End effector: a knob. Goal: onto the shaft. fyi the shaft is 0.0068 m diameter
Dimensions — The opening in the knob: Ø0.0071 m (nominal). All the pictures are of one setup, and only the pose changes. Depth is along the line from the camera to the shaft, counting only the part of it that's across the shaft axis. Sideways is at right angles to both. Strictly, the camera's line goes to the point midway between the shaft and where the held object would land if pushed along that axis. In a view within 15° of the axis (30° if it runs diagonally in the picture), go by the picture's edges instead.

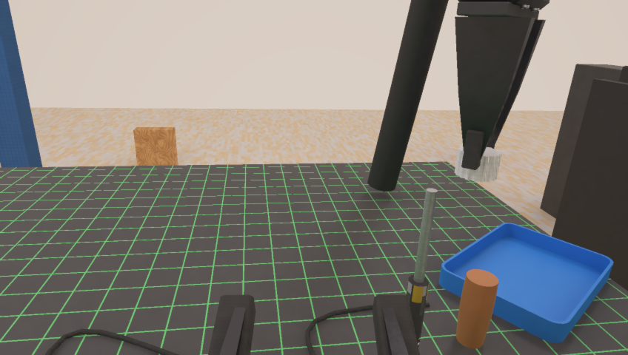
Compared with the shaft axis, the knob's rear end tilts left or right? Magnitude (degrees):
0°

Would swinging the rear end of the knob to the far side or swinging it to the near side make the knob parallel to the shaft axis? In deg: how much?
0°

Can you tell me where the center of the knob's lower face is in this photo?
(475, 175)

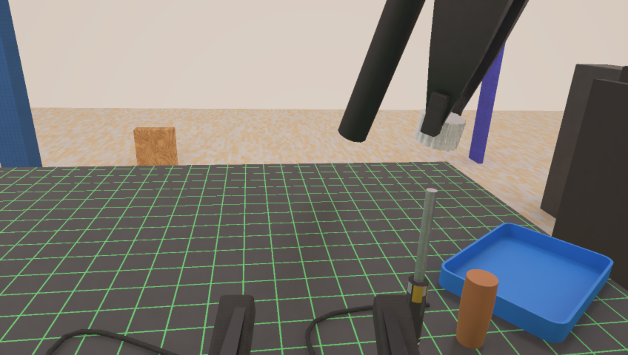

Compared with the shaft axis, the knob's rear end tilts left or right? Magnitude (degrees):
9° right

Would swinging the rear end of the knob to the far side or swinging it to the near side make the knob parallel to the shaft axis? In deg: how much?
6° to the far side

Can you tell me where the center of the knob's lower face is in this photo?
(435, 141)

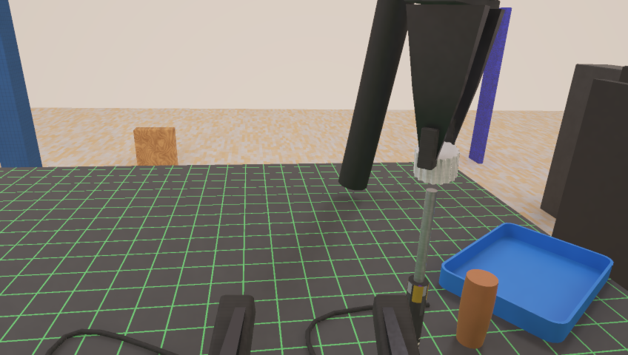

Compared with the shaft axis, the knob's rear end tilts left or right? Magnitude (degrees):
3° left

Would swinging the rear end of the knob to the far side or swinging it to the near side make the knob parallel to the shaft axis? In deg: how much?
11° to the far side

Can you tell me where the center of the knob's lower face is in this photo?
(435, 173)

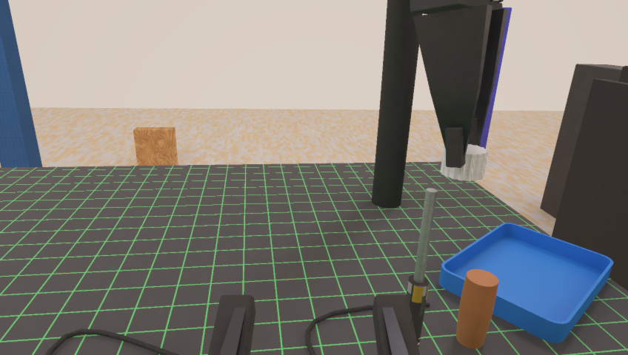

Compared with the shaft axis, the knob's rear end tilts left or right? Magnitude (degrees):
1° left

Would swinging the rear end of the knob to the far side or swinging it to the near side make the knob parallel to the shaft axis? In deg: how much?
1° to the near side

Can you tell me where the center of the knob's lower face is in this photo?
(461, 174)

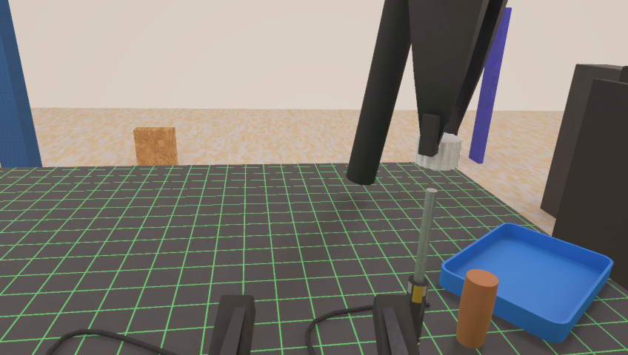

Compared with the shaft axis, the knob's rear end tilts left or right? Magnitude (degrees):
0°

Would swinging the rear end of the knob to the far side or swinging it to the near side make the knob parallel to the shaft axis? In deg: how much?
0°

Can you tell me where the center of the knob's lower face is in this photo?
(435, 163)

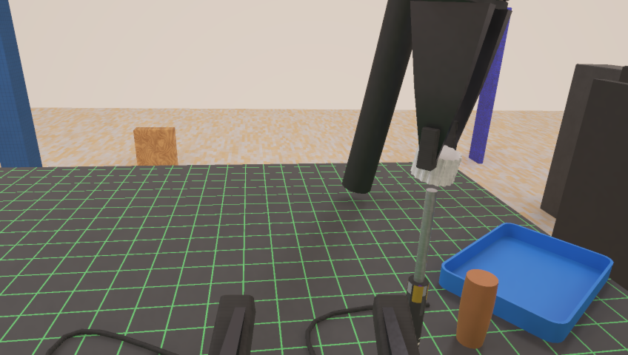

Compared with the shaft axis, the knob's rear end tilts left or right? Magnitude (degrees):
9° right

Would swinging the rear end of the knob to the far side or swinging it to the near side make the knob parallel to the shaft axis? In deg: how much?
4° to the far side

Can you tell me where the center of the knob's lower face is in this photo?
(431, 176)

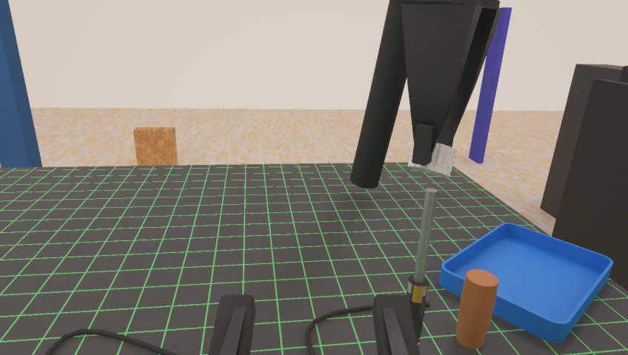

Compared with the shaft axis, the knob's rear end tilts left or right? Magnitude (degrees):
7° right

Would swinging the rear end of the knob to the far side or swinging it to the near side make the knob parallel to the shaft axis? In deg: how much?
23° to the near side

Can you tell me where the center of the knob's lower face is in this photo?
(428, 171)

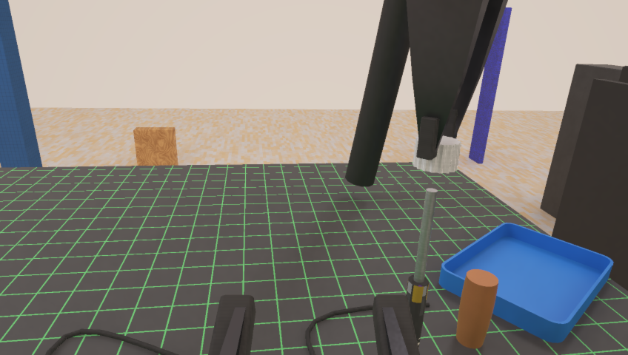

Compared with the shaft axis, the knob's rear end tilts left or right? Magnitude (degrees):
0°

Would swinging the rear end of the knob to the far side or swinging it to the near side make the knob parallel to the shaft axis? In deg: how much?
2° to the near side

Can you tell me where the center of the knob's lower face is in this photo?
(434, 166)
